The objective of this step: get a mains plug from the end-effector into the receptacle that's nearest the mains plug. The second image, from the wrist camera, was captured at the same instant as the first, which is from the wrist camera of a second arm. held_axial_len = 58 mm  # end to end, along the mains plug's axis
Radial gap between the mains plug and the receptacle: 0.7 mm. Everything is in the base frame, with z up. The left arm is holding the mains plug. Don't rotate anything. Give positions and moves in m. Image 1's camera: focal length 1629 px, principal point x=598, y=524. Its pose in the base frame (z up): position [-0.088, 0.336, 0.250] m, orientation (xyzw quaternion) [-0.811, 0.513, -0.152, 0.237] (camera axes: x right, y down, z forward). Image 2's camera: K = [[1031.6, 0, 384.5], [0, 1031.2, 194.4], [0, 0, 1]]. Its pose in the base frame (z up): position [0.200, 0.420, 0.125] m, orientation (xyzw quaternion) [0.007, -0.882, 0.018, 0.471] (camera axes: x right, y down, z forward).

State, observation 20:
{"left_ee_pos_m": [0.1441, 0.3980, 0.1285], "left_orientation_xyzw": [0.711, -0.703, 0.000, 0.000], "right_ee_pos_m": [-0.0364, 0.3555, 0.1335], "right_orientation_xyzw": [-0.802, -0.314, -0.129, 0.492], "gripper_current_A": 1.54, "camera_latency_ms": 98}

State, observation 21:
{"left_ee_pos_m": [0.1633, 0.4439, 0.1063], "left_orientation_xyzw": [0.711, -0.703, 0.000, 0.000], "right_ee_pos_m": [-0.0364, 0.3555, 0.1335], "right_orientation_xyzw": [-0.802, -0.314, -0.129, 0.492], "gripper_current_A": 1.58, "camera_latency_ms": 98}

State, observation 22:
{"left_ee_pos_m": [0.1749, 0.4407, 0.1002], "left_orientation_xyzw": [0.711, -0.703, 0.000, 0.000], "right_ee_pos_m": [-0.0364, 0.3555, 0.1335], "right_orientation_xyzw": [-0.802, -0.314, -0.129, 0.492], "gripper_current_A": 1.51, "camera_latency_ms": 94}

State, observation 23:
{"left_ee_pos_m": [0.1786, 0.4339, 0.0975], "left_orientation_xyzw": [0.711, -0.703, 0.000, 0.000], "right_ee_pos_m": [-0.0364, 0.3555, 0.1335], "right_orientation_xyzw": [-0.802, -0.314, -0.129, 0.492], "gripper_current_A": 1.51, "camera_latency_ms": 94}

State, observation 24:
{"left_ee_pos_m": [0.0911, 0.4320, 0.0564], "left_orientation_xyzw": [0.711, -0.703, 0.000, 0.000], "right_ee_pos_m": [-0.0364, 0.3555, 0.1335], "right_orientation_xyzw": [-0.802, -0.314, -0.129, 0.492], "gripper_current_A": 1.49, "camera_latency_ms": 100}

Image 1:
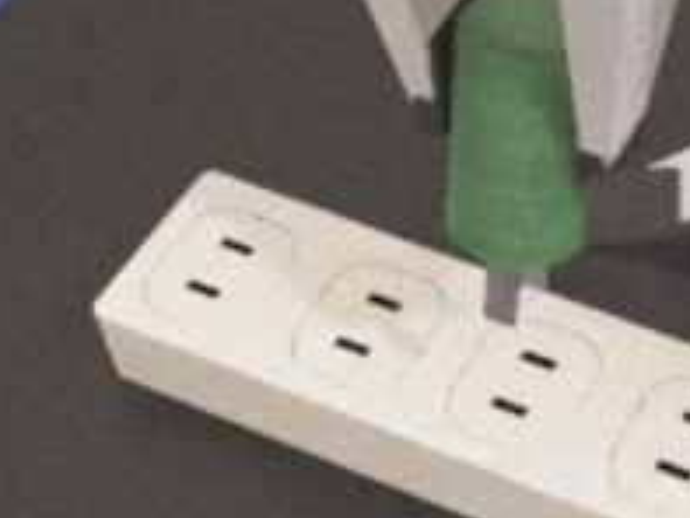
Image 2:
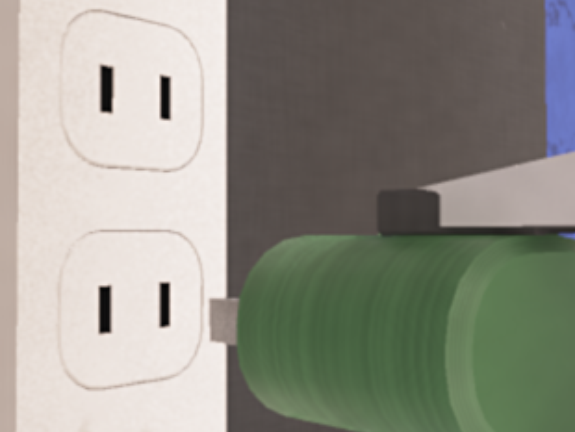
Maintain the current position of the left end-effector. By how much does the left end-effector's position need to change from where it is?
[0.0000, 0.0000, 0.0000]

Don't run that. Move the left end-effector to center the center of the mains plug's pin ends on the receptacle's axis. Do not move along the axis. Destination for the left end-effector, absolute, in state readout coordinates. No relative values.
[0.0916, 0.4314, 0.0564]
